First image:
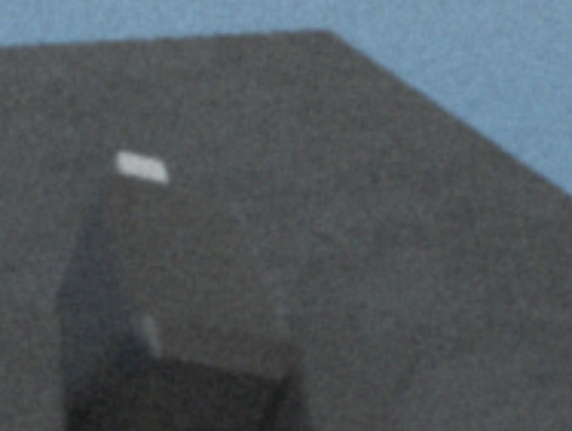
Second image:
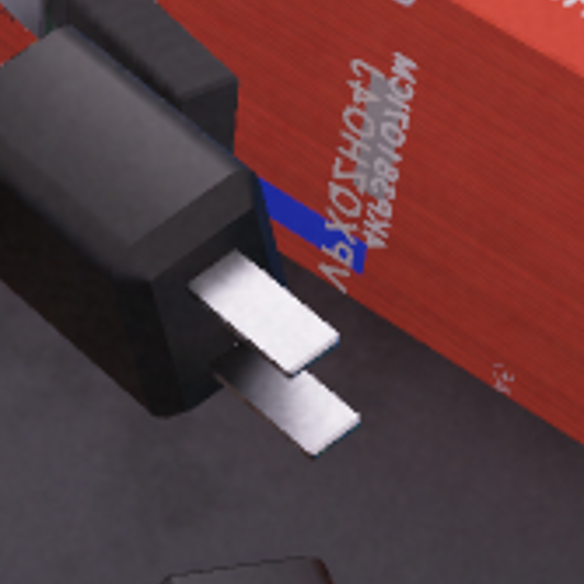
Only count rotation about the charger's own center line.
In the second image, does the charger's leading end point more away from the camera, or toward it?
toward
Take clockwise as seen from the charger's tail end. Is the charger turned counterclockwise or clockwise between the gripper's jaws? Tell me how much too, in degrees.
16.7° clockwise
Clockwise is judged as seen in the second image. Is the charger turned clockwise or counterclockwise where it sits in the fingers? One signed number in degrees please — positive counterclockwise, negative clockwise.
16.7
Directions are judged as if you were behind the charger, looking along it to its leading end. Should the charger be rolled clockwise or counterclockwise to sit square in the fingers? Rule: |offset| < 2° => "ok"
counterclockwise
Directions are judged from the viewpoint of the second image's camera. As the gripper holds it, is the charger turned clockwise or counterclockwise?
counterclockwise
